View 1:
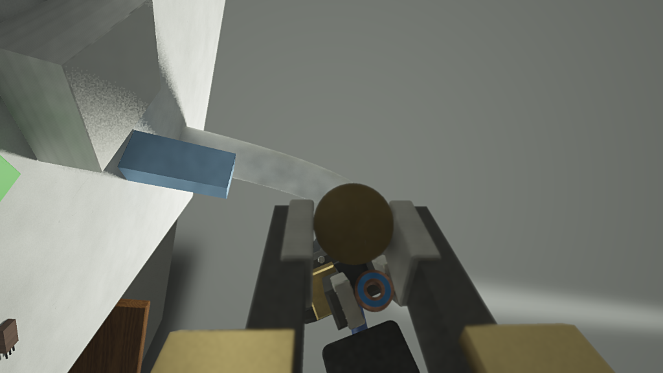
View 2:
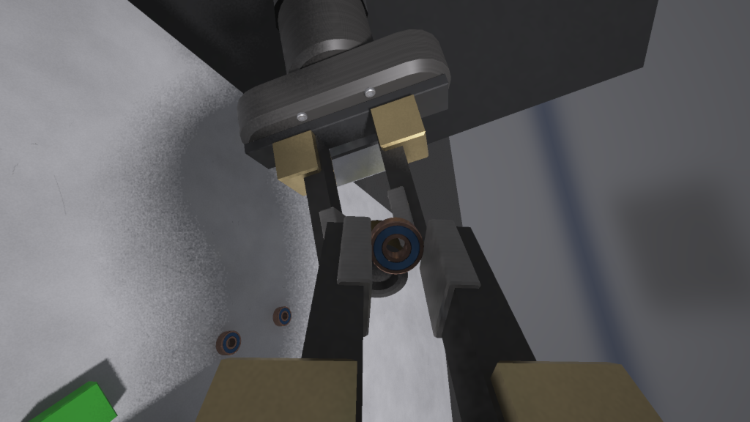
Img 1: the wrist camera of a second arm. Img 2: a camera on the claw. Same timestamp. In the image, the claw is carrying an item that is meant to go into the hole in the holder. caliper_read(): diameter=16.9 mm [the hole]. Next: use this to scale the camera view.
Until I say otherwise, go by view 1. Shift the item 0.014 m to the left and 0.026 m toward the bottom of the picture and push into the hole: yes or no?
No. That move goes the wrong way. Tilt the item's tail end 7 degrees to the left and 21 degrees toward the top of the picture, pivoting on its leading end. Shift the item 0.014 m to the left and 0.026 m toward the top of the picture. Then push it straight in.
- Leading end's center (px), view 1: [374, 289]
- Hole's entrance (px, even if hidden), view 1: [345, 225]
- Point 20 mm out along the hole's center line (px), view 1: [340, 227]
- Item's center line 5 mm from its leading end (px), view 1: [373, 291]
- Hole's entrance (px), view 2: [378, 277]
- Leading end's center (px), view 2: [394, 242]
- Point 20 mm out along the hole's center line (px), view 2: [380, 318]
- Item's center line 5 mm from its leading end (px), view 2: [396, 247]
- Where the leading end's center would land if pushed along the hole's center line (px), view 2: [391, 218]
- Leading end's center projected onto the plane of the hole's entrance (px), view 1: [382, 296]
